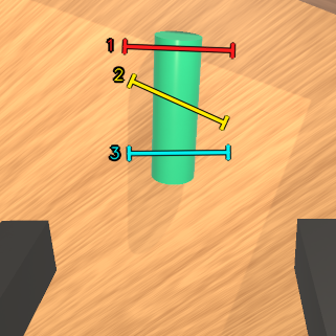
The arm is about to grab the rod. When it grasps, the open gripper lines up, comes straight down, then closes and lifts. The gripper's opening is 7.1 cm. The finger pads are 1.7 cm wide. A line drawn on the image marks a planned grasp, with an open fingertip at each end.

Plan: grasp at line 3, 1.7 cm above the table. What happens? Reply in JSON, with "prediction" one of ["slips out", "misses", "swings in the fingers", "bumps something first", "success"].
{"prediction": "success"}
